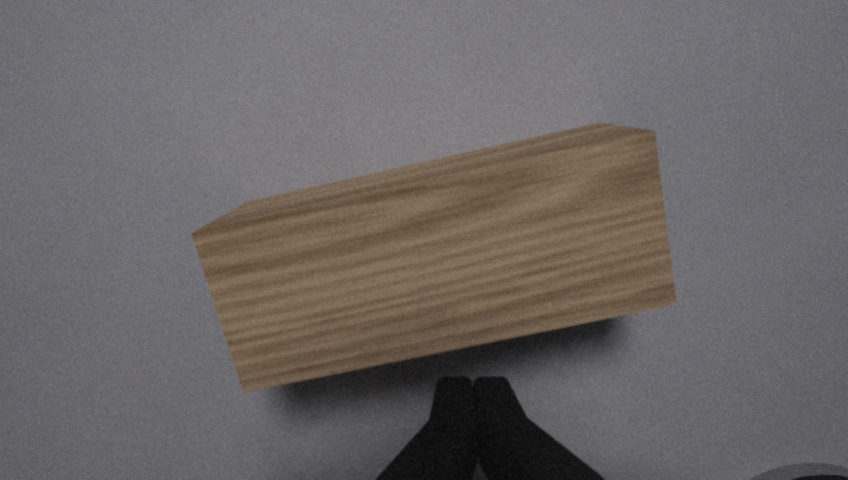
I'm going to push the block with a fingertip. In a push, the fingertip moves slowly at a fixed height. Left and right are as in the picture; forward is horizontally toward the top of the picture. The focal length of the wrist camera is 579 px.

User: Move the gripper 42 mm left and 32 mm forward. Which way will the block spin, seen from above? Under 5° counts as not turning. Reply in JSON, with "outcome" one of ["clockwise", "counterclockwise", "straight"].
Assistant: {"outcome": "clockwise"}
